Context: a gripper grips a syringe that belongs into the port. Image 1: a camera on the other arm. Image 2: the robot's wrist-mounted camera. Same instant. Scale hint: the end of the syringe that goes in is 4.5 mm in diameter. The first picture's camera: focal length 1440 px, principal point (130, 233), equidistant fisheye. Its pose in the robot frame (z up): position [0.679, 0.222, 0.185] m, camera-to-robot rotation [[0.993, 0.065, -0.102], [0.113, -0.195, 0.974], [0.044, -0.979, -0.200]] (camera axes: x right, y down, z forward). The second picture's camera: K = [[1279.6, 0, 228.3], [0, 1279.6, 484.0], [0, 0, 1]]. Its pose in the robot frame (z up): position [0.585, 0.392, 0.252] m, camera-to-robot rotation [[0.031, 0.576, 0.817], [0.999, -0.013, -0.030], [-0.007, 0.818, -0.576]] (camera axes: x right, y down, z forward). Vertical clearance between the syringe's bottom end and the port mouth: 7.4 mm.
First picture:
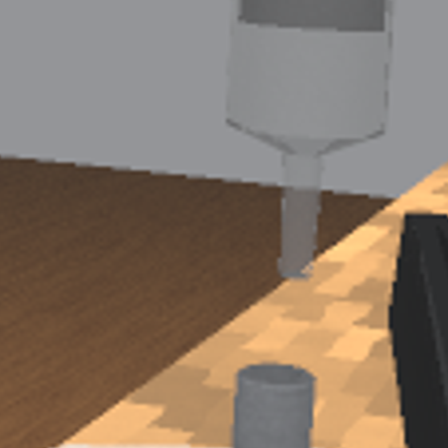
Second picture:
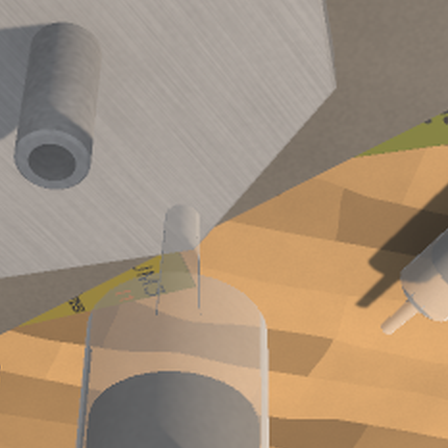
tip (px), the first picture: (295, 275)
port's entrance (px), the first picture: (276, 373)
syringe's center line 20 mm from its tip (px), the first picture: (307, 101)
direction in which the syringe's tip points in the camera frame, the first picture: [-0.04, 0.98, 0.20]
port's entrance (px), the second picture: (52, 162)
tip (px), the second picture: (182, 217)
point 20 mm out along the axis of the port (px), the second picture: (35, 294)
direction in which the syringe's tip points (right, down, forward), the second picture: [0.01, -0.82, 0.58]
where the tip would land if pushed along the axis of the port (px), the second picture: (183, 170)
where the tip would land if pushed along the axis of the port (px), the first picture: (291, 338)
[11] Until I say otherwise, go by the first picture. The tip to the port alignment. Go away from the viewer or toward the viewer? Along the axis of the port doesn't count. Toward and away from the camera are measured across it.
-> toward
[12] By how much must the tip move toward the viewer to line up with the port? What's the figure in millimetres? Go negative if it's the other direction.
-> 15
